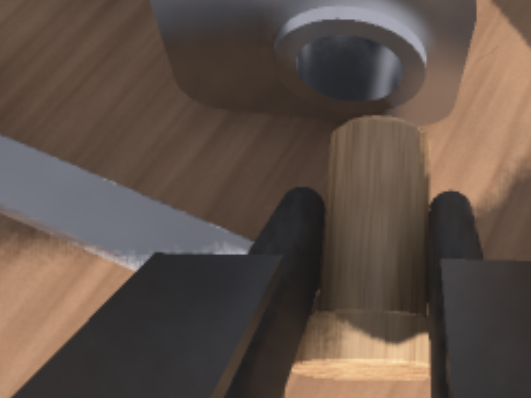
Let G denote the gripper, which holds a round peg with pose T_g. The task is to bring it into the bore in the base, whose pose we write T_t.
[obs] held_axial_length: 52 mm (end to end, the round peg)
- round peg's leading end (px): (381, 134)
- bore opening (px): (350, 70)
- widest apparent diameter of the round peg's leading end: 81 px
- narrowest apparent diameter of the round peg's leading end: 34 px
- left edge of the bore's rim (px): (295, 64)
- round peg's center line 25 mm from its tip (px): (376, 240)
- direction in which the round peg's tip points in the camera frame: [0.01, -0.93, 0.37]
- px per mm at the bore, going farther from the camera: 2.7
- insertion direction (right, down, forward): [0.01, -0.87, 0.49]
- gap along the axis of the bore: 14.0 mm
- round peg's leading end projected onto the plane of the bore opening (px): (385, 83)
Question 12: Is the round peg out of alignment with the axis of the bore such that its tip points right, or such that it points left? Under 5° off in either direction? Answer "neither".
neither
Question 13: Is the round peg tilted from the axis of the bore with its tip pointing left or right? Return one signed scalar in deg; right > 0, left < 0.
-1
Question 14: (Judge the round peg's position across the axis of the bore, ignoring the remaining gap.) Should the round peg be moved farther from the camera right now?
No
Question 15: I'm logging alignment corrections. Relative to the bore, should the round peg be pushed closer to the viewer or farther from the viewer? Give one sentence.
It should be pushed closer to the viewer.
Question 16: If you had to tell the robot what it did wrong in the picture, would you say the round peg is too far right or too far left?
I'd say it's too far right.
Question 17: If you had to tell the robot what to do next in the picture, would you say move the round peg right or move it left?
I'd say move it left.
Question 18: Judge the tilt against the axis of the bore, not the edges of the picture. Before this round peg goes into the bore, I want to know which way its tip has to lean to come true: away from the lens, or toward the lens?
Away from the lens
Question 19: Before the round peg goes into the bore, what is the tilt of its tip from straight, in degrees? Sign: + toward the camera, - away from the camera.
+7°
